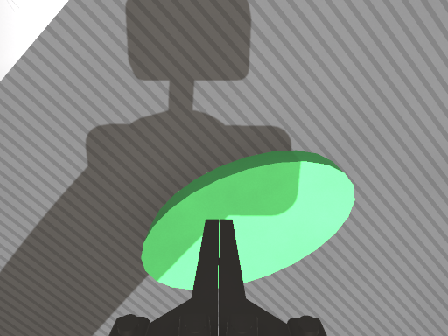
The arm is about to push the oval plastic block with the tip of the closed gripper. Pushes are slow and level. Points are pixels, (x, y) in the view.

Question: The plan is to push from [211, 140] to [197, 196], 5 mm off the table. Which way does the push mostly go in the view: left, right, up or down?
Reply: down

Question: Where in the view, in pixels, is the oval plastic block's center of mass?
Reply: [243, 221]

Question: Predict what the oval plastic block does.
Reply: It slides, and turns counterclockwise by about 20° (seen from above).
